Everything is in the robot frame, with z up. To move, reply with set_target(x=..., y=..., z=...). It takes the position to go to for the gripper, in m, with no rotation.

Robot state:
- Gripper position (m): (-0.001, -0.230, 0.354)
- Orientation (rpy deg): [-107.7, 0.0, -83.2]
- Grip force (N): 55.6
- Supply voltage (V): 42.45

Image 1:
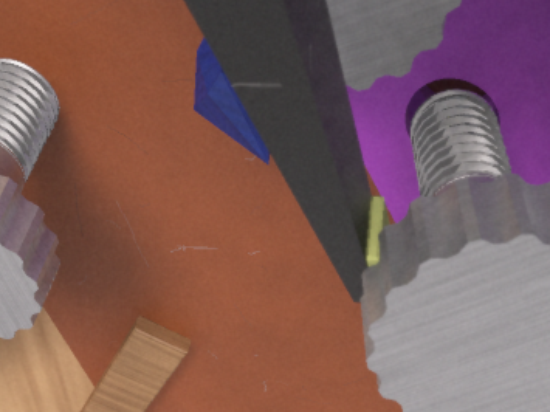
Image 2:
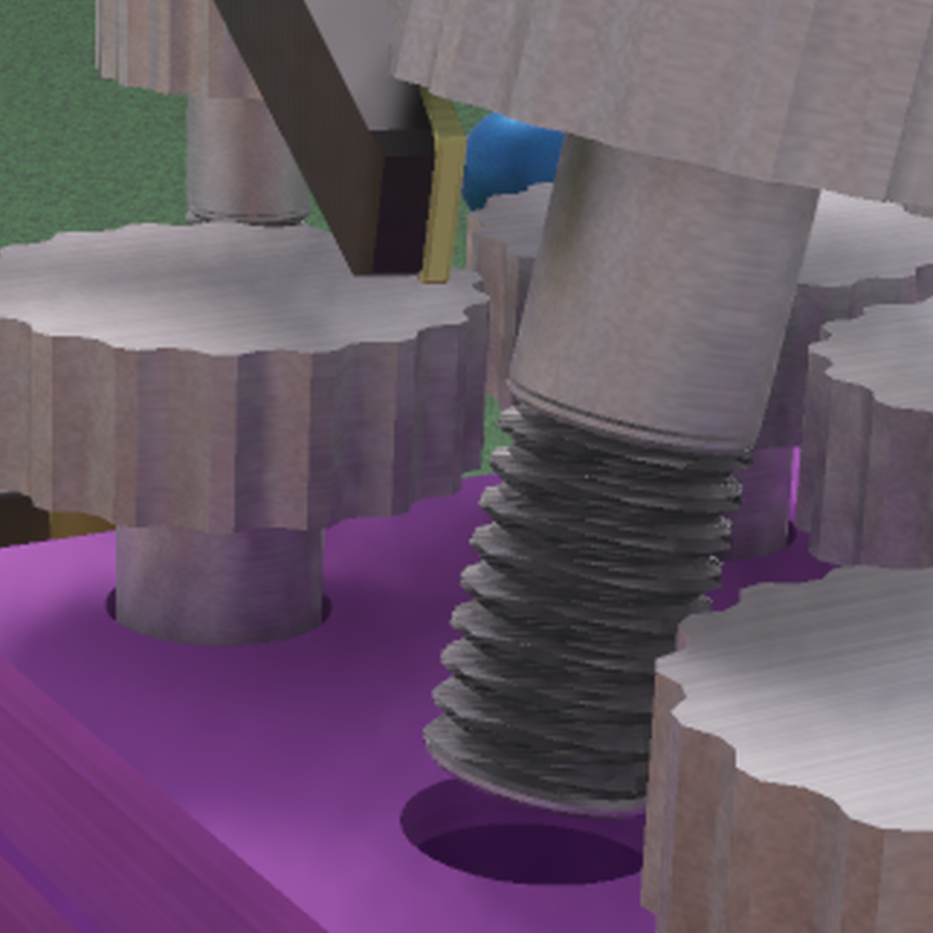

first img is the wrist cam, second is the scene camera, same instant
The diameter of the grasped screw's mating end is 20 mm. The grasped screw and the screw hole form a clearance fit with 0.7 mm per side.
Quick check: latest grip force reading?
55.6 N
